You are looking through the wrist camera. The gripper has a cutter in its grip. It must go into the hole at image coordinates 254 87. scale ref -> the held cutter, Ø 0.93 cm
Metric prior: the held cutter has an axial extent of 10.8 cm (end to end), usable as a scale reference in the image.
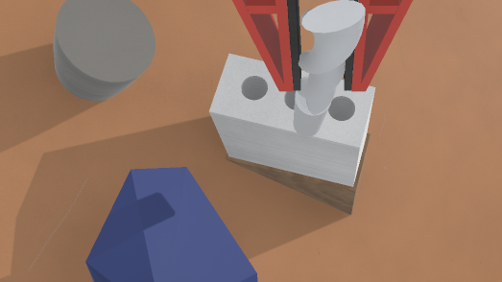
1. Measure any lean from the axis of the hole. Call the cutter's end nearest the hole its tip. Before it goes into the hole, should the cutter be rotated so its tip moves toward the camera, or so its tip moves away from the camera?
It should be rotated so its tip moves toward the camera.
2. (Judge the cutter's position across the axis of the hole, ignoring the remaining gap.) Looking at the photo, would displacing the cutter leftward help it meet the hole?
Yes
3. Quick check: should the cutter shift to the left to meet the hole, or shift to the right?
It should shift to the left.
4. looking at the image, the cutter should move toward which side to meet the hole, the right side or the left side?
the left side
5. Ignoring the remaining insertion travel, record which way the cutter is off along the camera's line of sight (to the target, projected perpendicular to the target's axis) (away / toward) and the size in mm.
Toward, 28.2 mm
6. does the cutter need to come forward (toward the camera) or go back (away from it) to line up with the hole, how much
back, 28.2 mm
